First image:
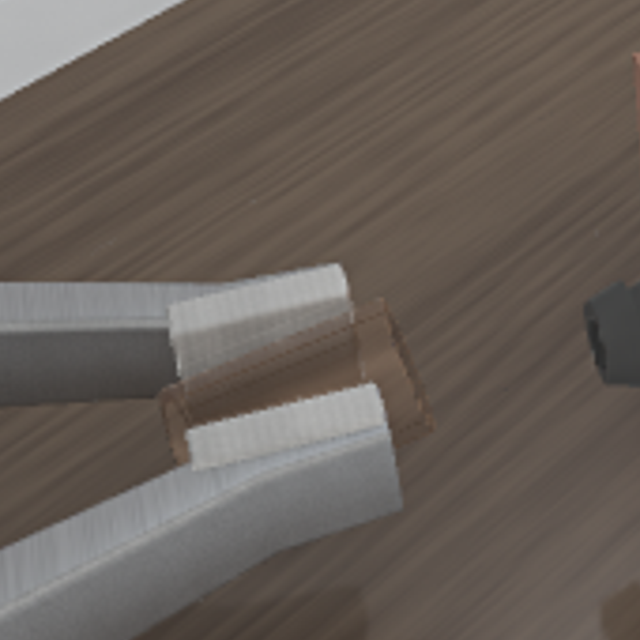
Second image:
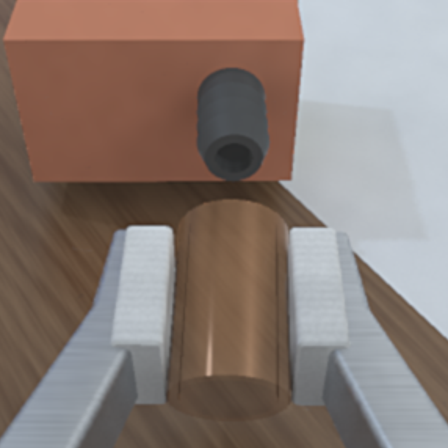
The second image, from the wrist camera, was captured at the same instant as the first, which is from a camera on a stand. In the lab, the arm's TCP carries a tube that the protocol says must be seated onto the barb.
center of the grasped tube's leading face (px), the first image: x=408, y=363
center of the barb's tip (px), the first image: x=597, y=343
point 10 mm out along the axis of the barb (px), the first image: x=537, y=359
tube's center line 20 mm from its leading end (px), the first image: x=288, y=414
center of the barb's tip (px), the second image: x=233, y=158
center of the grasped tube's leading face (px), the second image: x=233, y=231
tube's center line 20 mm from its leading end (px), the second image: x=230, y=318
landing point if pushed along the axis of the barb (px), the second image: x=229, y=141
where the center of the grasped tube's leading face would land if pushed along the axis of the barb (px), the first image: x=592, y=315
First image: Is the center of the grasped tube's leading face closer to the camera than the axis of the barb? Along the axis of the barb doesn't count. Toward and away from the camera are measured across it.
yes
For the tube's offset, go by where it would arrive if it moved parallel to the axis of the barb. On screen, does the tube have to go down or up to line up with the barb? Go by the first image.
Down
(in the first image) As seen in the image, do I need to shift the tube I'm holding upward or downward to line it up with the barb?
downward
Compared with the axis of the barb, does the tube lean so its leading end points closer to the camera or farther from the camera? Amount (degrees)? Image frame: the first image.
10.3 degrees closer
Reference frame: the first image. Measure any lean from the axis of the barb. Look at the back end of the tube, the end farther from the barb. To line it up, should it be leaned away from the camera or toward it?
Toward it
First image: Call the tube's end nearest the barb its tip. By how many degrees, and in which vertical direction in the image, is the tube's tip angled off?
8.1° up
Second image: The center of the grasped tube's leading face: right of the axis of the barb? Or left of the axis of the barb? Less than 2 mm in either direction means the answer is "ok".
ok
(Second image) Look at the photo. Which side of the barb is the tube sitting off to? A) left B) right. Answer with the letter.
A
